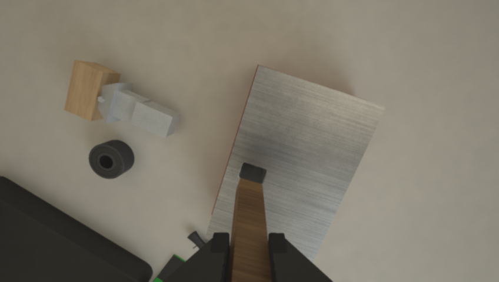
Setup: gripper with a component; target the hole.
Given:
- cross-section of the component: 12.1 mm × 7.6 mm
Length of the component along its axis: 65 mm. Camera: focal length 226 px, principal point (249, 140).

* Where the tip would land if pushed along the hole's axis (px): (250, 180)
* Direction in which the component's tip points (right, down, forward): [0.00, -0.33, 0.94]

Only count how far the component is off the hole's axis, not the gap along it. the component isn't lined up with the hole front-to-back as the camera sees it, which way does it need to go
forward, toward the camera

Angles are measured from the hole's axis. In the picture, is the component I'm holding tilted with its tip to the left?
Yes

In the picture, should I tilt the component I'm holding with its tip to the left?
No
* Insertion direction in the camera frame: [0.07, -0.24, 0.97]
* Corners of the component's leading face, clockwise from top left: (240, 177), (262, 184), (257, 196), (235, 190)

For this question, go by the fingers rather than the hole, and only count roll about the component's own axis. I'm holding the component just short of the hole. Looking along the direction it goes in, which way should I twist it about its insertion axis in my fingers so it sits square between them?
Counterclockwise

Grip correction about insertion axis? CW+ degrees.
-18°
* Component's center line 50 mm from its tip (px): (248, 272)

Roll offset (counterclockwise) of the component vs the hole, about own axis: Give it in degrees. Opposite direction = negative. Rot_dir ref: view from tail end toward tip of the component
-1

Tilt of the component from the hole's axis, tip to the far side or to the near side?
Near side

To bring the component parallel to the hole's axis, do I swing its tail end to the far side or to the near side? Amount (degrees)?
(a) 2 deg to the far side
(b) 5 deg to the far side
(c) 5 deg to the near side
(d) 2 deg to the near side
c
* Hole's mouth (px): (252, 173)
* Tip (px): (249, 187)
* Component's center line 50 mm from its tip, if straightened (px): (237, 259)
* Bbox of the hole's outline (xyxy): [238, 162, 267, 185]
